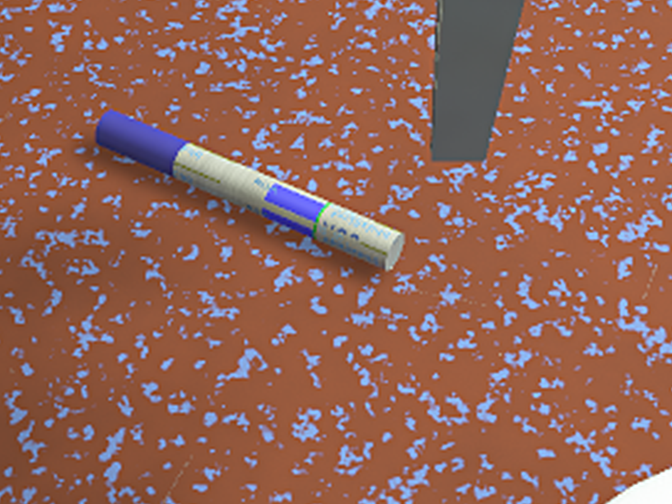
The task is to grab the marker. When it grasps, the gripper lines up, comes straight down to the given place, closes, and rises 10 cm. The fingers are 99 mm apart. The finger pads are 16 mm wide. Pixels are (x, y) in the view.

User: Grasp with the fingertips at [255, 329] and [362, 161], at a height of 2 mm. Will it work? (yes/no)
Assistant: yes
